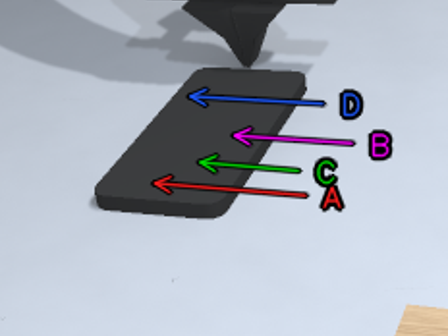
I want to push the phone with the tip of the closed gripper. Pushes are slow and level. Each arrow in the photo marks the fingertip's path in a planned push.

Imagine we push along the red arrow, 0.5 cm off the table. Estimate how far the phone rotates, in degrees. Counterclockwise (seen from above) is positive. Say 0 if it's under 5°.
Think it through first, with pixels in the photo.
The push goes from (305, 195) to (155, 183).
In the photo, it goes mostly left.
The center of mass is at (208, 135).
The push's line passes below the center of mass.
Pushing left, below the center of mass, turns it clockwise.
Answer: -27
